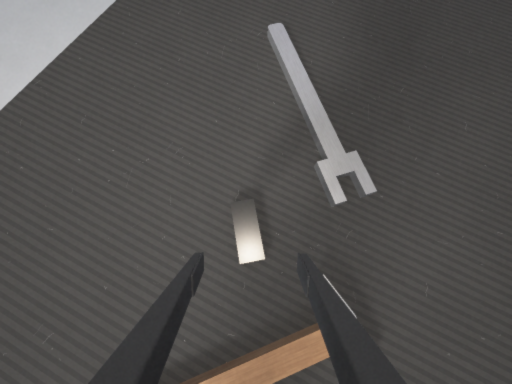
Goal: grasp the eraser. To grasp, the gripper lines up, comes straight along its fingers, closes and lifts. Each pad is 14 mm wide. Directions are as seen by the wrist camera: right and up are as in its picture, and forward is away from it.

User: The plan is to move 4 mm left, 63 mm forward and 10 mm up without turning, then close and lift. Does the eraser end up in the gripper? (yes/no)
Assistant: yes
